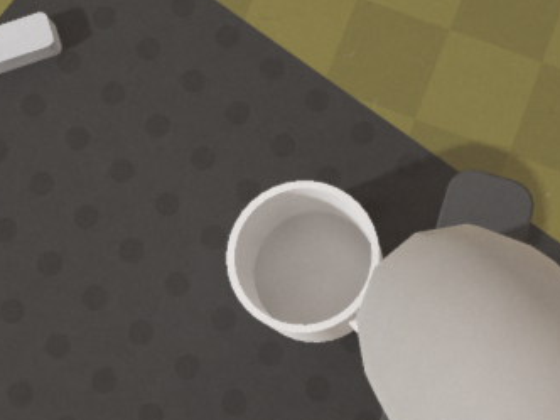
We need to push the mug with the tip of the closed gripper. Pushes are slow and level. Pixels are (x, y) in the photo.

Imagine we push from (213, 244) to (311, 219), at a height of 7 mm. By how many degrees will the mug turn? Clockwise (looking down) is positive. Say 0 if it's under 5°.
30
